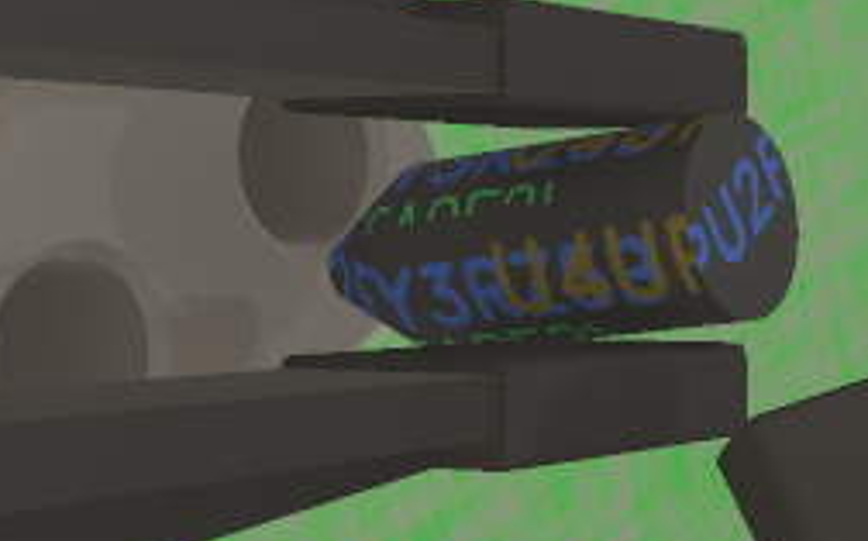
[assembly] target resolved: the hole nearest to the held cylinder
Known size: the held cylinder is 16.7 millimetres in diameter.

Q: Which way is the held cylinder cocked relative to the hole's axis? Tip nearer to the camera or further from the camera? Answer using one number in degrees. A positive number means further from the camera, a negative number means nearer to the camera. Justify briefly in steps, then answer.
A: If it were straight, the held cylinder would be seen about 48° from end-on
It's seen about 49° from end-on
Its rear end leans 49 - 48 = 1° further from the camera, so its tip points nearer to the camera
=> -1

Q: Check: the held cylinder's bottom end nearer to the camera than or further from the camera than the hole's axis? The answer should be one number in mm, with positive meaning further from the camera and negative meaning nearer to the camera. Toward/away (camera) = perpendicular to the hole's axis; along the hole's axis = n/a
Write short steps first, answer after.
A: Tip at (351, 270), hole at (315, 156)
Gap along the axis ≈ 7.4 mm
Pushed straight in, it lands at (289, 269)
Its miss has a component of 27.2 px nearer to the camera
Scale that way ≈ 7.81 px/mm
Offset = 27.2 / 7.81 = 3.5 mm
=> -3.5

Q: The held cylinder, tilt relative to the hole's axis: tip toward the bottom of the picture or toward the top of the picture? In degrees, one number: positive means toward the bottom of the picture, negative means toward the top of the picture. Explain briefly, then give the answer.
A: Tip at (351, 270)
30 mm back along its center line: (629, 231)
If it were straight, that would be at (628, 273)
The difference has a component of 41.5 px toward the top of the picture
At about 12.27 px/mm, that's 41.5 / 12.27 = 3.4 mm
Its rear end leans asin(3.4 / 30) = 7° that way, so its tip points toward the bottom of the picture
=> 7

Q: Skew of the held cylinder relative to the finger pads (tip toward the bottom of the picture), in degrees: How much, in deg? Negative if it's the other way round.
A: 6

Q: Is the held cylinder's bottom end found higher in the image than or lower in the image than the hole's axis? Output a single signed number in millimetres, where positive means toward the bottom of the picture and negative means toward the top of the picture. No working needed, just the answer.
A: 10.2

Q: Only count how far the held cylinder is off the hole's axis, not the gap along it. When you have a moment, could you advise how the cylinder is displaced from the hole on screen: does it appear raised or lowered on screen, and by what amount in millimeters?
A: Lowered, 10.2 mm

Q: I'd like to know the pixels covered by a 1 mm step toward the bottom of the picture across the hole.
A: 11.0

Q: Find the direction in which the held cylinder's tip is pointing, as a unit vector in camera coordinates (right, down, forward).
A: [-0.85, 0.11, 0.51]

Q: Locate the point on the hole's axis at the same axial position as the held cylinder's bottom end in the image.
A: (377, 154)
